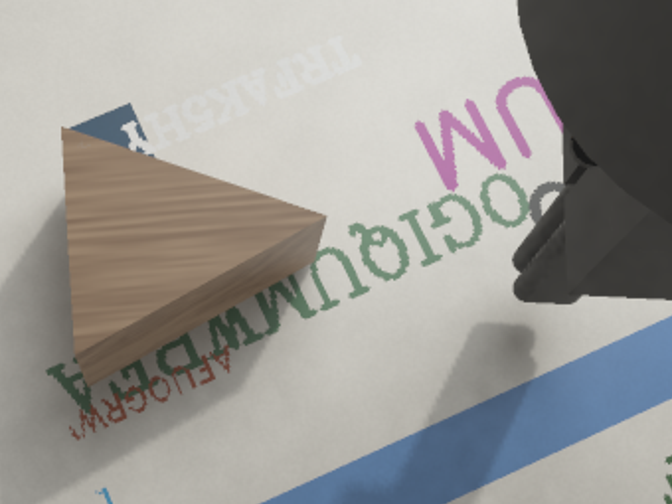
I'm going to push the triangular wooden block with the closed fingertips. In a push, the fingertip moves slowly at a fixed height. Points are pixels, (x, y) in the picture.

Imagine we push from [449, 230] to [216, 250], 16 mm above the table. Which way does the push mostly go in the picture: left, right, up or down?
left

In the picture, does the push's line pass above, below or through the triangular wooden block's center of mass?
Through it

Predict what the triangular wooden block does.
It slides along with almost no turn.
